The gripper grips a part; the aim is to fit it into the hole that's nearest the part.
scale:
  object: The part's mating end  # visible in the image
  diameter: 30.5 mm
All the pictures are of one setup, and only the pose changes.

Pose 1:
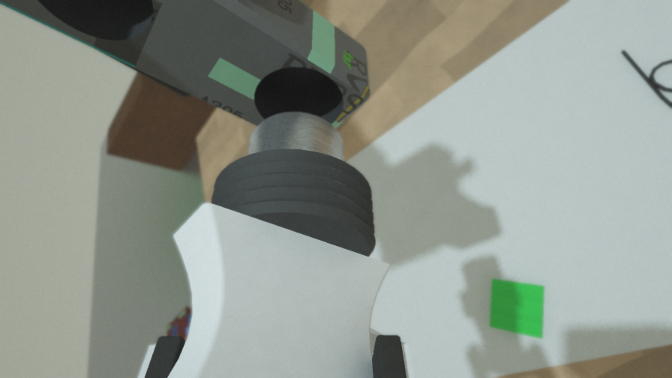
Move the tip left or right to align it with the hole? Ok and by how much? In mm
0 mm
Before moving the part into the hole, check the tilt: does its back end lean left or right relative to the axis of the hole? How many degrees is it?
0.0°
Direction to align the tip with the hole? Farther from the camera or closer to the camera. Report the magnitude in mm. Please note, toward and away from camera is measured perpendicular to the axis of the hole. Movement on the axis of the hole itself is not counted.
Closer, 3 mm
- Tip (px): [297, 143]
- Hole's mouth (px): [299, 103]

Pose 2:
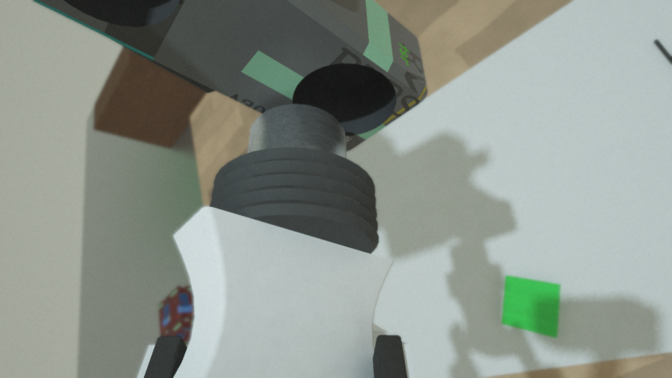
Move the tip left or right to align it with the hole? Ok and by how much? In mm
Right, 14 mm
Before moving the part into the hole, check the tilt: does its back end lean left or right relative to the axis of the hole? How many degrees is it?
Right, 0.1°
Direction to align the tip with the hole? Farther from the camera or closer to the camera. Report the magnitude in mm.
Closer, 12 mm
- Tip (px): [298, 135]
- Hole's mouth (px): [344, 104]

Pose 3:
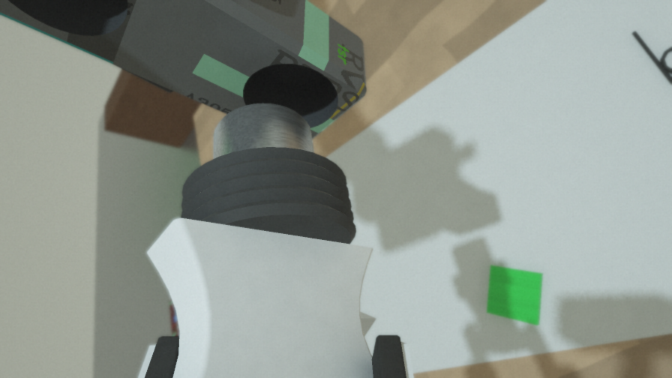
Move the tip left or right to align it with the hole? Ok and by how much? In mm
Right, 8 mm
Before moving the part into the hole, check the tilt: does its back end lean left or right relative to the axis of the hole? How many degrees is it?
Right, 8.2°
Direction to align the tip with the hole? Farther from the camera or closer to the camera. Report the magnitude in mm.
Closer, 4 mm
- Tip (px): [263, 134]
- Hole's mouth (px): [291, 100]

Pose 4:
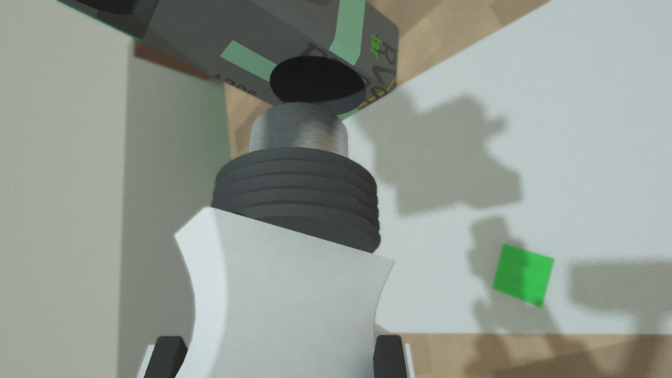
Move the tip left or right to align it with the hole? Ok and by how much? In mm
Right, 3 mm
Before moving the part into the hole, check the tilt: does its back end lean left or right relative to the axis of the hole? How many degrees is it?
Right, 5.1°
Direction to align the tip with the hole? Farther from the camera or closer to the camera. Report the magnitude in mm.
Closer, 5 mm
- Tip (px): [300, 133]
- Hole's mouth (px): [317, 89]

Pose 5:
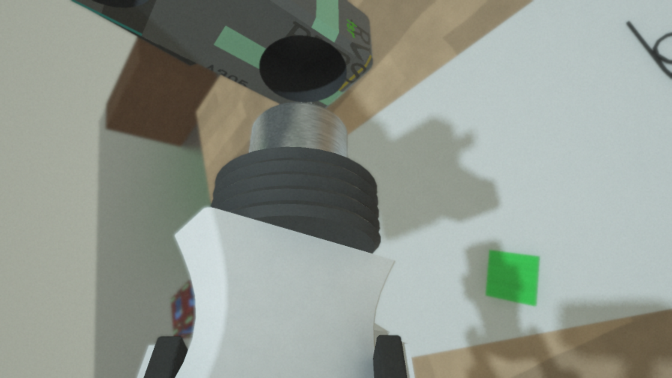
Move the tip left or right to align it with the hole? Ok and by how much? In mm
0 mm
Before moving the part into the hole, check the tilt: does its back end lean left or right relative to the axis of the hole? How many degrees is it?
0.0°
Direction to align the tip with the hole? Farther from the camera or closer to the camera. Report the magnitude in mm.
0 mm
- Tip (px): [300, 133]
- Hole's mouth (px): [303, 72]

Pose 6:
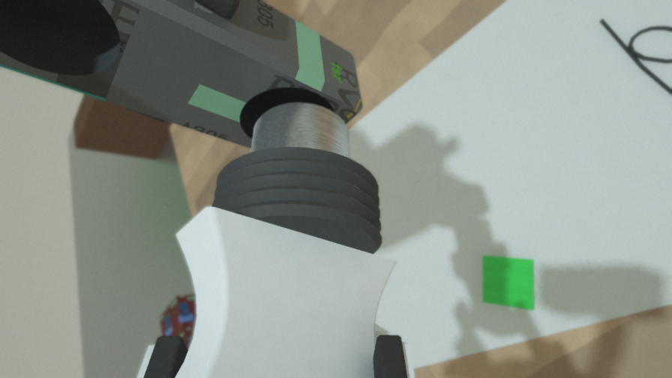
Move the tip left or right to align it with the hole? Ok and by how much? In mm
Left, 4 mm
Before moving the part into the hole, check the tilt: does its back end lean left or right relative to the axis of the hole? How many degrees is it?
Left, 5.9°
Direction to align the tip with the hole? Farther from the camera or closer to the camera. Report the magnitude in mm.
Farther, 1 mm
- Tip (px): [302, 133]
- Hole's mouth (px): [288, 121]

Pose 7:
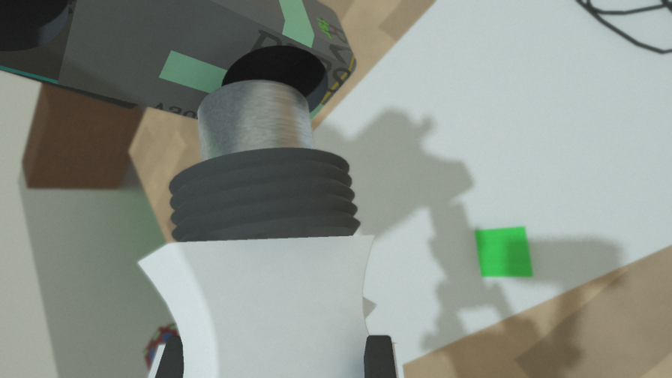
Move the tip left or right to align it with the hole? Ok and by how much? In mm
Right, 7 mm
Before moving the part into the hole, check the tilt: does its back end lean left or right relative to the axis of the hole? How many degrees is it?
Left, 4.6°
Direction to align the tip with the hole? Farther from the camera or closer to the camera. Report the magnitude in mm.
0 mm
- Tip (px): [254, 109]
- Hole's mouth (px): [276, 90]

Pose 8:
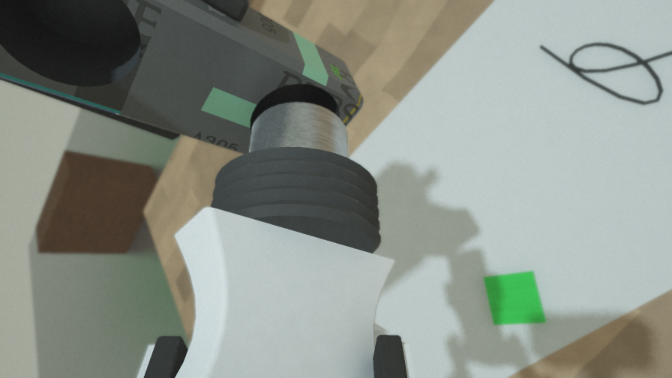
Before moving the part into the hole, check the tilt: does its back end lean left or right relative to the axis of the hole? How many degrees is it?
Left, 15.5°
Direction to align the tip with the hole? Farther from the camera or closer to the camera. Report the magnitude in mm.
Farther, 3 mm
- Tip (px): [300, 133]
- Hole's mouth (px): [296, 123]
